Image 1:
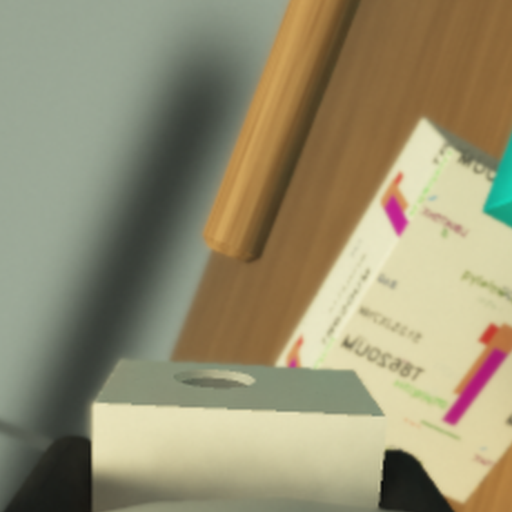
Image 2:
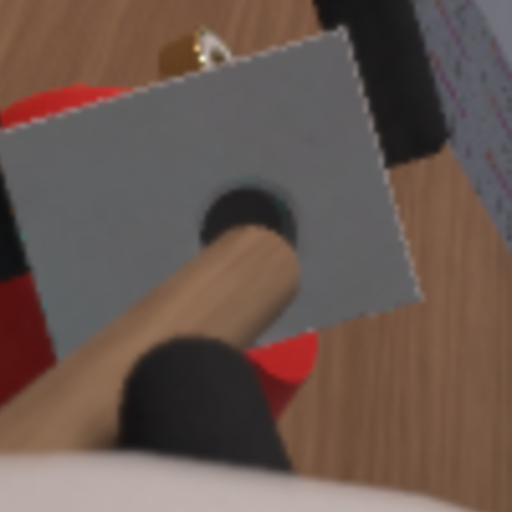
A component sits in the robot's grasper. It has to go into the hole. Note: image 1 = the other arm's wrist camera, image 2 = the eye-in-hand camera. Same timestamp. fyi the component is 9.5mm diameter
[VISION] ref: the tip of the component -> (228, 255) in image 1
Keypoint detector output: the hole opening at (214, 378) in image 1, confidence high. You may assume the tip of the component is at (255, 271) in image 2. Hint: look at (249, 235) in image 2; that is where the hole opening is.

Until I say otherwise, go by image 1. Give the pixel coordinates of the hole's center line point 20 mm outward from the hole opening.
(220, 245)
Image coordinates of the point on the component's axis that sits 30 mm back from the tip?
(303, 57)
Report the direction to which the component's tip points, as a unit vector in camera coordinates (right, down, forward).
[-0.37, 0.91, 0.18]
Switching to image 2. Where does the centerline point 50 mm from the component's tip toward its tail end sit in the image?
(99, 412)
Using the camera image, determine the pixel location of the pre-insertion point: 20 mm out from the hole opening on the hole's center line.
(261, 242)
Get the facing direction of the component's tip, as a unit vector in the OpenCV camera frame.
[0.32, -0.24, 0.92]
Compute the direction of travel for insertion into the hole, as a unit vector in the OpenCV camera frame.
[0.04, -0.08, 1.00]
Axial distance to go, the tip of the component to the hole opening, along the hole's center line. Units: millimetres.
18.3 mm
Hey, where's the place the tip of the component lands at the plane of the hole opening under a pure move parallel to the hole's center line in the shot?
(245, 263)
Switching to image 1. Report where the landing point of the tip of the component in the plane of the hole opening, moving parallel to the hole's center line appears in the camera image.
(222, 375)
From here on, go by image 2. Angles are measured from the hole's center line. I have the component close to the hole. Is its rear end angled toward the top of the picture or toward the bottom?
Bottom
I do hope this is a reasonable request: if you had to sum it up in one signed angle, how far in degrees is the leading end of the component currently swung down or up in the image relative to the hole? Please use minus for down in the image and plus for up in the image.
+9.3°
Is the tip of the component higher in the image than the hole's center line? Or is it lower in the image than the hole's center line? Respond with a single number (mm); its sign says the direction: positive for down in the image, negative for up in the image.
2.9
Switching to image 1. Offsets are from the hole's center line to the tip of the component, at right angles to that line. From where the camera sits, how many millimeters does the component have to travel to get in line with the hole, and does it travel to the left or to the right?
1.2 mm, to the left
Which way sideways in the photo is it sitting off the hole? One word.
right
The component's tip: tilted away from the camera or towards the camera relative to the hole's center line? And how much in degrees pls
Towards, 4.5 degrees
